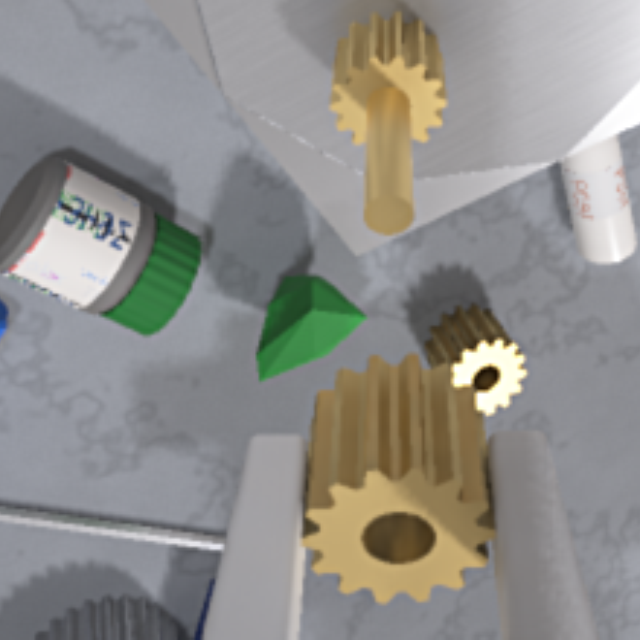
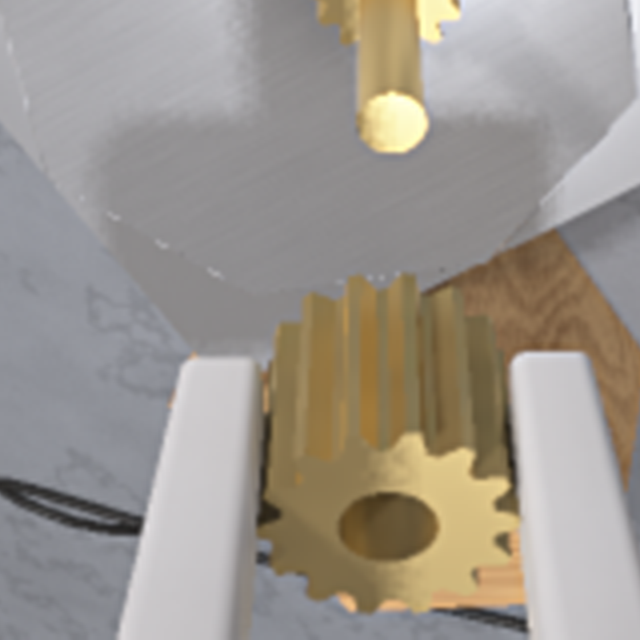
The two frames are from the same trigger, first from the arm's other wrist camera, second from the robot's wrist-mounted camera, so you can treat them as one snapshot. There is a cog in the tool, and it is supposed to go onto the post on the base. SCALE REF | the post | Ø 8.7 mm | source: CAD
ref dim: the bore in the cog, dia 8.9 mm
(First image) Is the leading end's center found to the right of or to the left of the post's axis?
right
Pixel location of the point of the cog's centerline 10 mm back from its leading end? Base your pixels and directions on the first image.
(398, 483)
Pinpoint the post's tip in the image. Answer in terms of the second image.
(391, 124)
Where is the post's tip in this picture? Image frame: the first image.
(388, 215)
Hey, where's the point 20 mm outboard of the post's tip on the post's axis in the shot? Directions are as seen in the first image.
(388, 305)
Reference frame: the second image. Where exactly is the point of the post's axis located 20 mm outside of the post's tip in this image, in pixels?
(394, 235)
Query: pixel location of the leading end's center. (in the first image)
(397, 418)
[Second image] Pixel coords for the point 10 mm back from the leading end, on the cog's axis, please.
(387, 451)
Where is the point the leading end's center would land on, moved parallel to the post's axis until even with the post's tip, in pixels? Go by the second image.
(382, 117)
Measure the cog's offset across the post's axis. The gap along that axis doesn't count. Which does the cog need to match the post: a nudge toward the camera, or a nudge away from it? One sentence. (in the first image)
It needs a nudge toward the camera.
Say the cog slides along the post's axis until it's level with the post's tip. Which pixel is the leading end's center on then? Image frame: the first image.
(395, 220)
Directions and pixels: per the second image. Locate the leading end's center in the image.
(386, 360)
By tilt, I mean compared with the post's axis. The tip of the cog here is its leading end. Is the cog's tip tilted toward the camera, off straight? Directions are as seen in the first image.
No.
